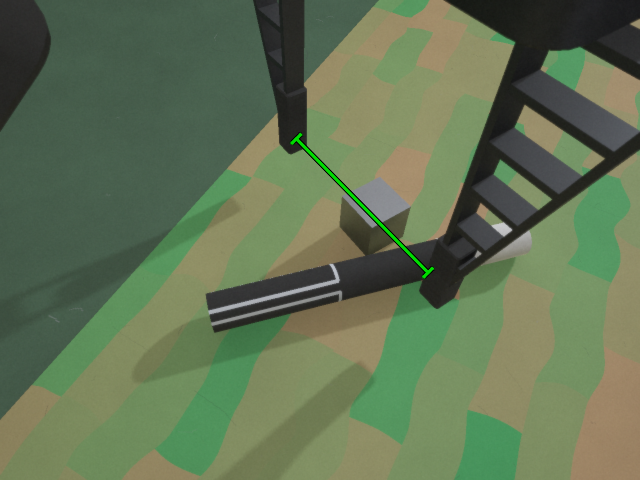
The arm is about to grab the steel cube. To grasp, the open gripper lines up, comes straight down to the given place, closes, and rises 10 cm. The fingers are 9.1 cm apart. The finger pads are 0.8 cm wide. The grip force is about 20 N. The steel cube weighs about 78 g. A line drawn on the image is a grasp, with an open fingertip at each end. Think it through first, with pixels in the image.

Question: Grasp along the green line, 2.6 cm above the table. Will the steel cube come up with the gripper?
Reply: Open fingertips: [296, 138] and [428, 272]
Way in: clear.
Between the pads: nothing. They close 0.5 cm short of it.
Answer: No.
